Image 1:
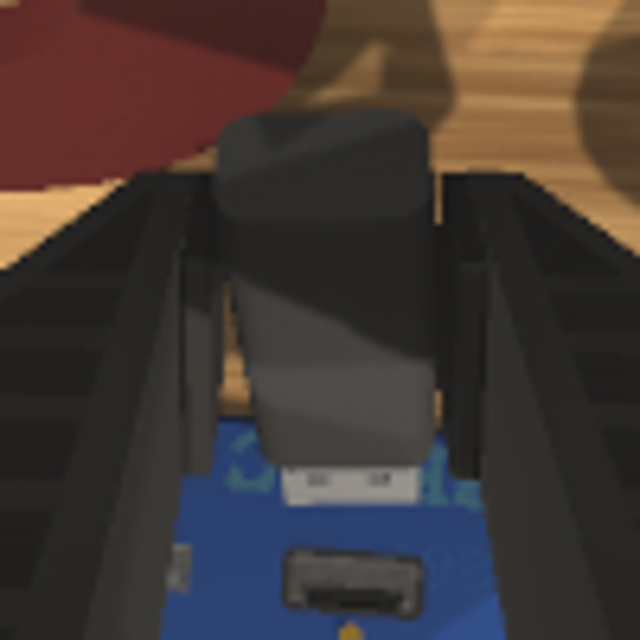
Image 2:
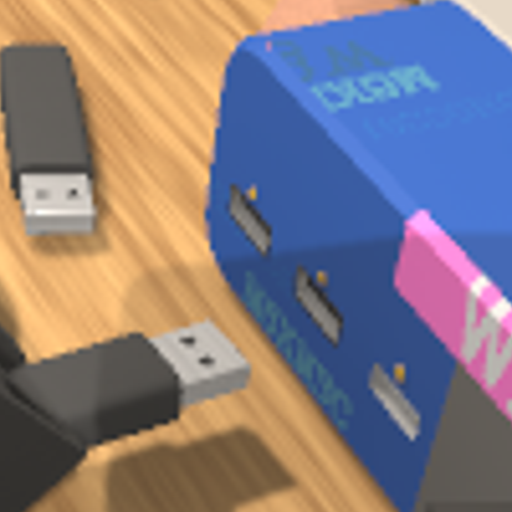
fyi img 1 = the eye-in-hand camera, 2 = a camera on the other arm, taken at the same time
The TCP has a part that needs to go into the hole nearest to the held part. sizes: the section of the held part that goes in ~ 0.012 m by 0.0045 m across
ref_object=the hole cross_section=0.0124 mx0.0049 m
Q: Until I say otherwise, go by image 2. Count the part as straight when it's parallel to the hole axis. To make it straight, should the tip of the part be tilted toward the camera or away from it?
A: The tip should be tilted 2° toward the camera.
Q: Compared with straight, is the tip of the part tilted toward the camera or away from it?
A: The tip is tilted 2° away from the camera.
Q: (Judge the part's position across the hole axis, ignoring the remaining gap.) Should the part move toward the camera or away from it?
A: toward
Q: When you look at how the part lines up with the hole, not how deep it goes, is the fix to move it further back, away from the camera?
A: No
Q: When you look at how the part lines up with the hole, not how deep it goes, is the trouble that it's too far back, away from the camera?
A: Yes
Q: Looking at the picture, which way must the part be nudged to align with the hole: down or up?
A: Up
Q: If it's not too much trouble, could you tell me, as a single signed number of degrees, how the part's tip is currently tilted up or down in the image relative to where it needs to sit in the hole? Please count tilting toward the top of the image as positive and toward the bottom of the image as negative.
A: +3°
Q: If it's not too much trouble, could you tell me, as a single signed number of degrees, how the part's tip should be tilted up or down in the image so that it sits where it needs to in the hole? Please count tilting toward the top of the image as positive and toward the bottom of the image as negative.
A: -3°
